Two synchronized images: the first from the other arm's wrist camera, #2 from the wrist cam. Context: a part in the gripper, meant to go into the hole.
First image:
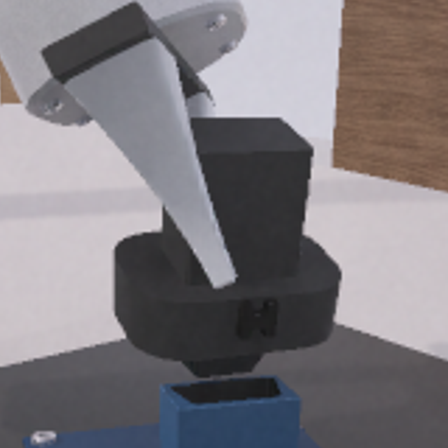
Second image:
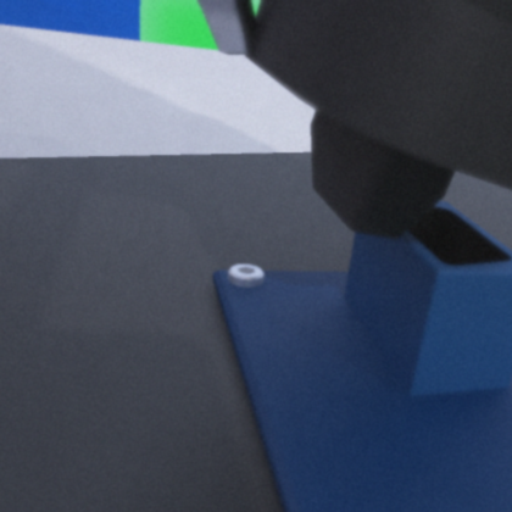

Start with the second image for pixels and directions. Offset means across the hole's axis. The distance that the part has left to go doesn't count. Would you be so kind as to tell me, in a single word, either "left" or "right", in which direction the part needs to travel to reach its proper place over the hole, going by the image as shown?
right
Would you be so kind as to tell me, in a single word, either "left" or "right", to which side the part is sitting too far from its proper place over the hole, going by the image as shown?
left
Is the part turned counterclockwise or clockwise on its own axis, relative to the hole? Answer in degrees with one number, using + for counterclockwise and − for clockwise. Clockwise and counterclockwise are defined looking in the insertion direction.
3
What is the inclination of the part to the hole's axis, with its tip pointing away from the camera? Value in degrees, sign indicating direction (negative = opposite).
-5
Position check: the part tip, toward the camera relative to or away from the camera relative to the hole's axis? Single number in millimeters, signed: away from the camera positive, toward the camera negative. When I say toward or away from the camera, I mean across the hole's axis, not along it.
-5
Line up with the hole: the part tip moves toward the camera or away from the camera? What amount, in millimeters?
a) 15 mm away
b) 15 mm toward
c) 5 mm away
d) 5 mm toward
c
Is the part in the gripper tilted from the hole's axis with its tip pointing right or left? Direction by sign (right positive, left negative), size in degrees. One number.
-11
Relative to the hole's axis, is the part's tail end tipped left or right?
right
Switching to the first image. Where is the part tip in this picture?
(220, 366)
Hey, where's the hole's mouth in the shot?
(229, 390)
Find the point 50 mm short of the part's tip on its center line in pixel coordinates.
(234, 195)
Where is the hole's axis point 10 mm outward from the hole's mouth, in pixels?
(230, 355)
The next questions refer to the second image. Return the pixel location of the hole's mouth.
(443, 230)
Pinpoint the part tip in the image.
(355, 214)
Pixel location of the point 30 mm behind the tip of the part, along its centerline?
(426, 30)
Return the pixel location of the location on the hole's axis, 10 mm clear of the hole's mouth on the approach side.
(456, 174)
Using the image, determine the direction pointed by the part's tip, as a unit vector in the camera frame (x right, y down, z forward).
[-0.38, 0.87, 0.31]
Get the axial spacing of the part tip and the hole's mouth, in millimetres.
1 mm
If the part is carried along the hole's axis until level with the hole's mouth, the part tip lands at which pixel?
(354, 221)
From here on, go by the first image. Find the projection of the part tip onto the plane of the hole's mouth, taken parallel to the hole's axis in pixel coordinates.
(220, 370)
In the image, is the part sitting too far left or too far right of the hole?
Left
